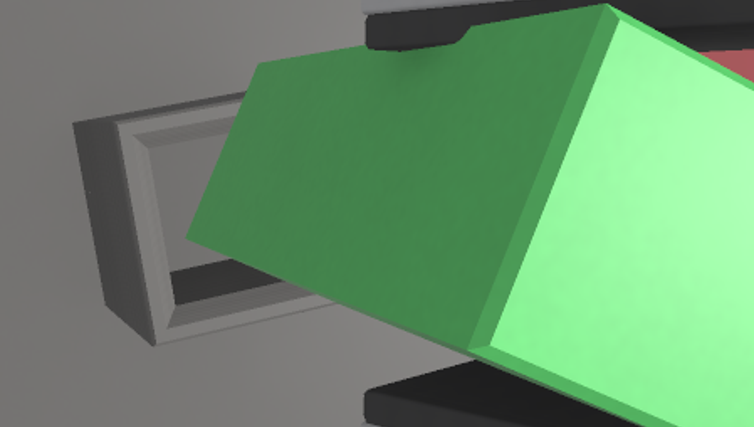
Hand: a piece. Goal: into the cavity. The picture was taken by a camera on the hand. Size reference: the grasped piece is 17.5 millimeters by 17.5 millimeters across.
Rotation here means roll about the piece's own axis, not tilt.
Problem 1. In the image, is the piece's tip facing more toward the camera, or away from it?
Away

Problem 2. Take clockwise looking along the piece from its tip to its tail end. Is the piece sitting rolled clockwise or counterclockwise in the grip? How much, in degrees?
Counterclockwise, 24°

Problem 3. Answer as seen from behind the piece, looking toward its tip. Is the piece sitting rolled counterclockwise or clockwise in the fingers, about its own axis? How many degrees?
Clockwise, 24°

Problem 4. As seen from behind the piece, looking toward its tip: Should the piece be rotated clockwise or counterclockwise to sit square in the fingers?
Counterclockwise
